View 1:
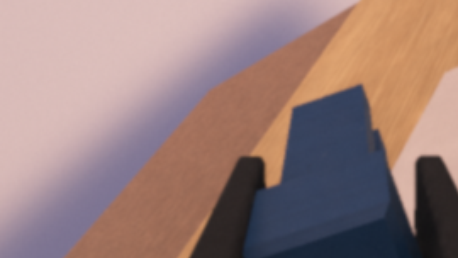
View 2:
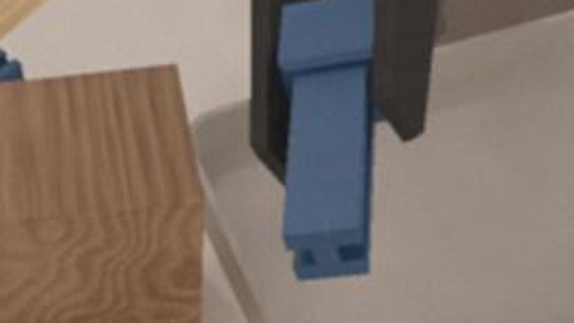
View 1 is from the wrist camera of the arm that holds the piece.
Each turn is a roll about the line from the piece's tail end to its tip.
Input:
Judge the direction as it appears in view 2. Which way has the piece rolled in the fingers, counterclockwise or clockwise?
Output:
clockwise

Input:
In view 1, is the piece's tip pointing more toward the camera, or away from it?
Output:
away

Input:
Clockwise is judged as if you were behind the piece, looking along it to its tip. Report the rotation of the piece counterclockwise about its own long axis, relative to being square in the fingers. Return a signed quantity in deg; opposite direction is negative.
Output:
+19

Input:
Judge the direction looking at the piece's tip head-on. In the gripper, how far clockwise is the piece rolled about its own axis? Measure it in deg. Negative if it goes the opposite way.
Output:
+19
